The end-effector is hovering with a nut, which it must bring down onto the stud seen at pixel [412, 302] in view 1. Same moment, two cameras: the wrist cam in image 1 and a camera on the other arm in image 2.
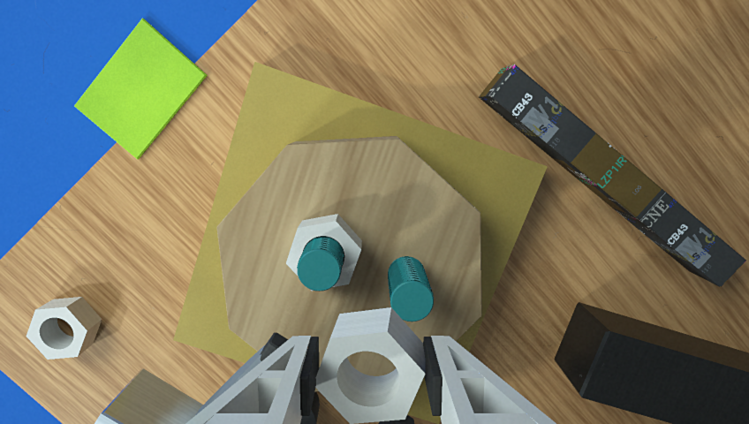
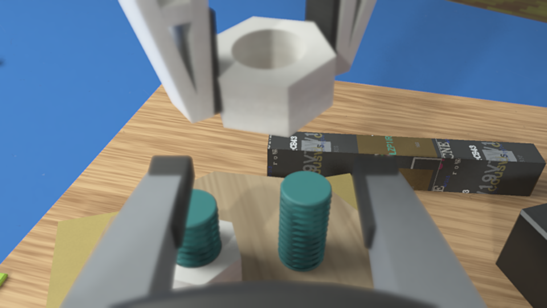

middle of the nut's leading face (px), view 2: (271, 97)
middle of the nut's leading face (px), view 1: (373, 351)
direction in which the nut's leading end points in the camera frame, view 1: [0.12, -0.26, 0.96]
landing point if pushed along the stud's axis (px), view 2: (269, 205)
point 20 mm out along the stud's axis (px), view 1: (417, 326)
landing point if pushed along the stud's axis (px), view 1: (373, 303)
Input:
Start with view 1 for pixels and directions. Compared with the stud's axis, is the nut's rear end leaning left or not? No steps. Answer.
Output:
yes
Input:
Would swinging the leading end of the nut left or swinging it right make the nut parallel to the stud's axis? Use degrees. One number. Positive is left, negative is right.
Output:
7
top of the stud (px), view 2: (306, 186)
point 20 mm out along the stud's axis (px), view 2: (310, 131)
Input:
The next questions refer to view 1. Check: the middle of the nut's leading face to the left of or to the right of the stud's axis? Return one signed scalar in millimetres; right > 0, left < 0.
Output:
-13.7
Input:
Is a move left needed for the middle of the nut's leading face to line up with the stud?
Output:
no
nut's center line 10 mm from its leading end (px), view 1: (369, 371)
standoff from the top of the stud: 35.3 mm
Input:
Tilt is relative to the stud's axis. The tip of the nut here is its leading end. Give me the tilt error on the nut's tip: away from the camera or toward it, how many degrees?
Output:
Toward the camera, 3°
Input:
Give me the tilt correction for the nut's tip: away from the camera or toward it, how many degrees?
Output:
Away from the camera, 3°
